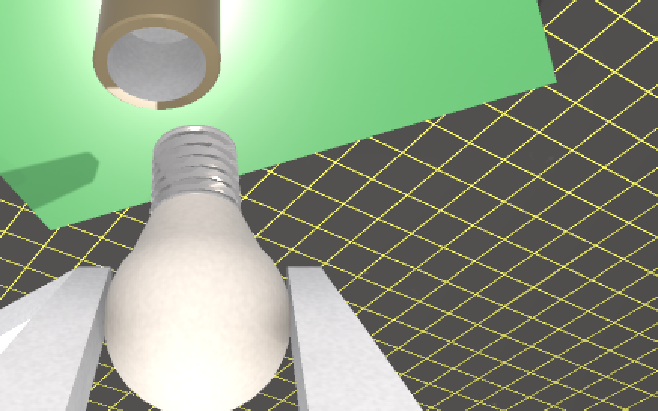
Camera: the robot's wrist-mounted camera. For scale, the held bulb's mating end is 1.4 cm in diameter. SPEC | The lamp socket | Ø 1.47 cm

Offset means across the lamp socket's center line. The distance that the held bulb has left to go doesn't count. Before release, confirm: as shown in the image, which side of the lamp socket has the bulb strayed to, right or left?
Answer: Right
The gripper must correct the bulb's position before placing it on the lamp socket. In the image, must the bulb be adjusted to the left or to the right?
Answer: To the left
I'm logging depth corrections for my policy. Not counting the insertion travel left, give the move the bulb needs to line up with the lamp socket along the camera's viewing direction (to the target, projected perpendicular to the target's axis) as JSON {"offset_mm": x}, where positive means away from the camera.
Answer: {"offset_mm": -16.6}
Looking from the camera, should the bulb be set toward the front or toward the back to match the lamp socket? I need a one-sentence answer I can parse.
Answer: It should be set toward the front.
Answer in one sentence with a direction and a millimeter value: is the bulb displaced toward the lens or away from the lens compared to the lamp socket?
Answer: It is displaced 16.6 mm away from the lens.
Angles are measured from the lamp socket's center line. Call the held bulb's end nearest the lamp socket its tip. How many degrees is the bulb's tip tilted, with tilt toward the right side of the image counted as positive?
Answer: -2°
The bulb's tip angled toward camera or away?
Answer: toward
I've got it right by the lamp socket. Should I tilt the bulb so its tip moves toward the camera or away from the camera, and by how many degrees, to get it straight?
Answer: Tip away from the camera, 2°
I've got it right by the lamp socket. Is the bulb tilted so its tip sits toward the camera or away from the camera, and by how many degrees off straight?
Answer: Tip toward the camera, 2°
